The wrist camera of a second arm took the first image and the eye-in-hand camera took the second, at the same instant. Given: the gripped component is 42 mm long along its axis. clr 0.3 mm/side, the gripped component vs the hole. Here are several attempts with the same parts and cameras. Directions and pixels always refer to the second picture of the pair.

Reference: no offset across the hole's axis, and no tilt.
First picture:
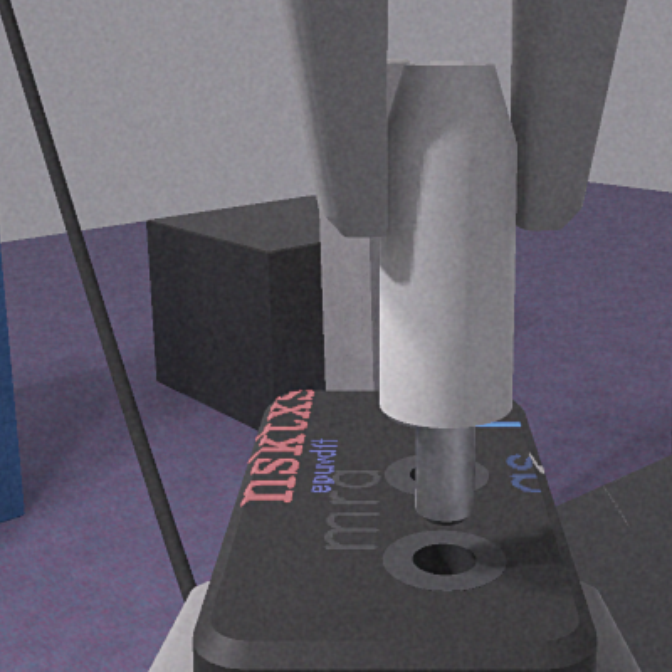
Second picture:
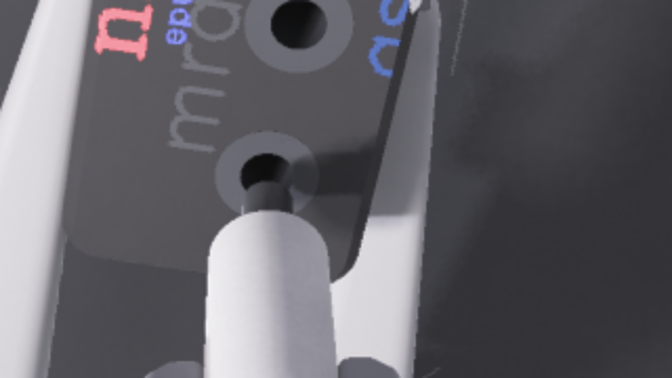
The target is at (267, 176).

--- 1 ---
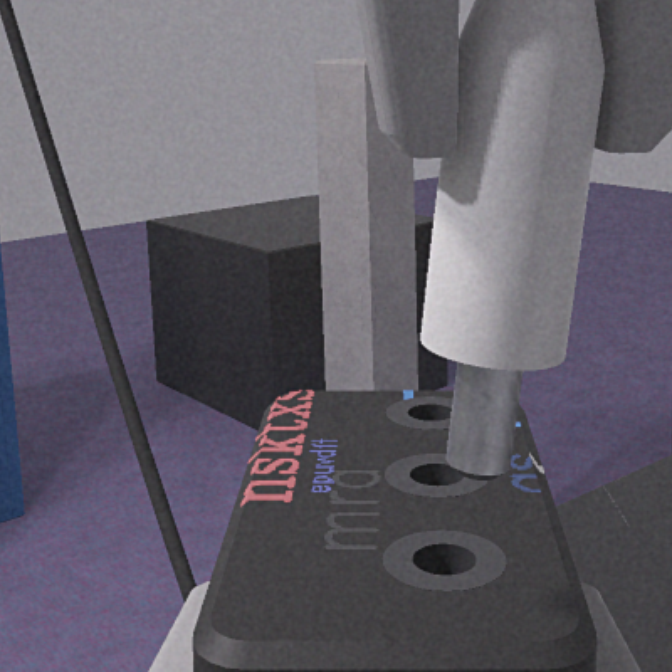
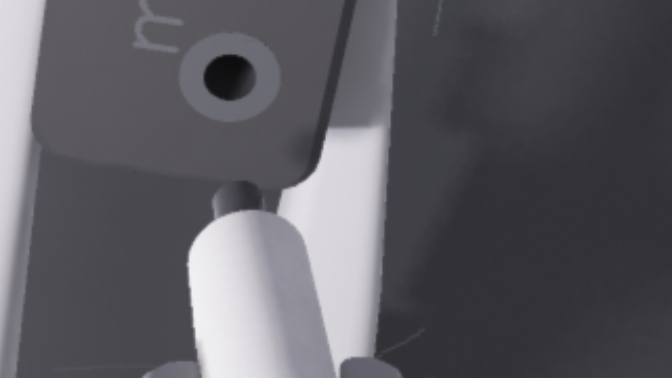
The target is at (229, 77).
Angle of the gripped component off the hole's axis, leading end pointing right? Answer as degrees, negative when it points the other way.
-6

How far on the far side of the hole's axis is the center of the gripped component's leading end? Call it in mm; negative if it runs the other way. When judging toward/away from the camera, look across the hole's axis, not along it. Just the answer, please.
+7.9

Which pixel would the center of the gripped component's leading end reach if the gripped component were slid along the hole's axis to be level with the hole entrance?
(238, 137)

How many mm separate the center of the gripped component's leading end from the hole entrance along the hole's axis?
12.2 mm

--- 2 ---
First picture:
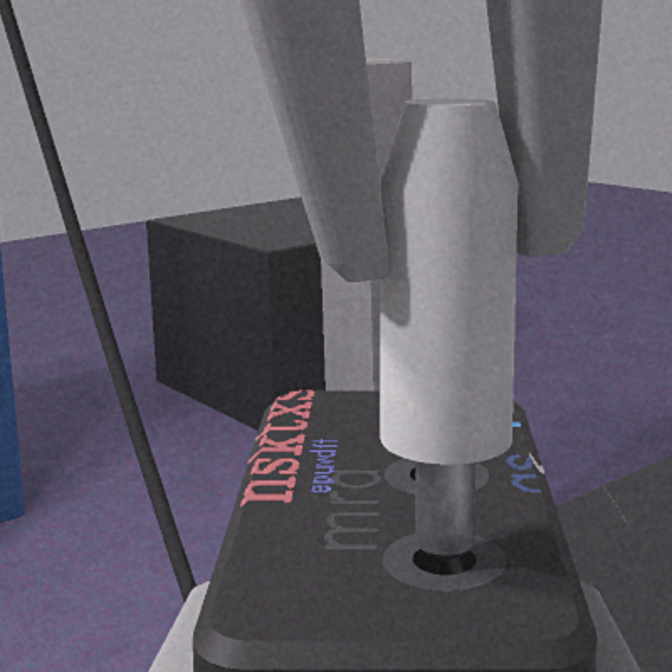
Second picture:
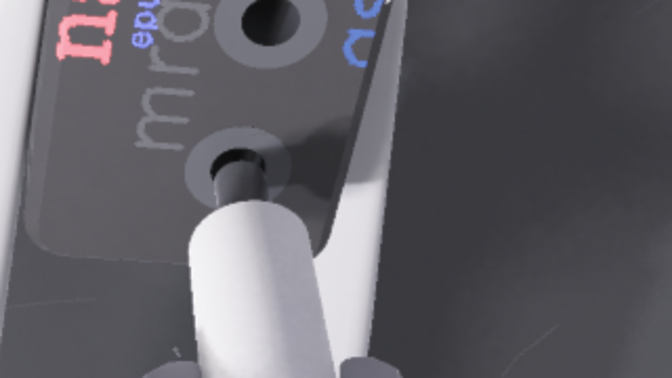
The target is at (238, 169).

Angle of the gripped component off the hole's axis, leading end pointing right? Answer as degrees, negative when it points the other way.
0

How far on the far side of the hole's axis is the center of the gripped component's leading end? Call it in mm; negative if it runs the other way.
+0.1

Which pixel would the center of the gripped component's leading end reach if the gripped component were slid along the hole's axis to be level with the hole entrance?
(238, 170)

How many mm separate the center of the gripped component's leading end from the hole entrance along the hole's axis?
1.1 mm

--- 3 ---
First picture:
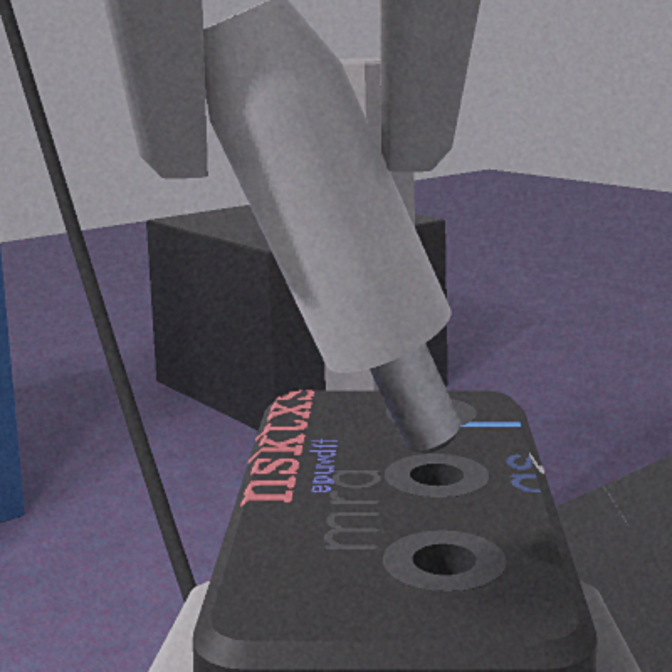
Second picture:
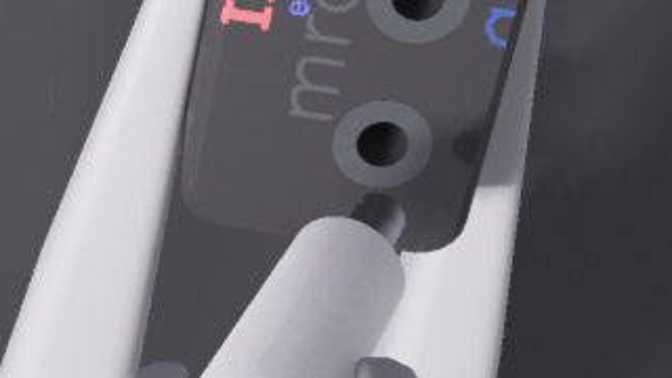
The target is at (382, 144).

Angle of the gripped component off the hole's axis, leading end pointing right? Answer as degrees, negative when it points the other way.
+23

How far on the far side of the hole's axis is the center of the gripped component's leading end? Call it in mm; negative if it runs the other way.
+0.6

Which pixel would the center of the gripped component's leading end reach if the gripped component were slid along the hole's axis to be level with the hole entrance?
(373, 150)

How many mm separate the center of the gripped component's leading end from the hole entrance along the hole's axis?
12.1 mm
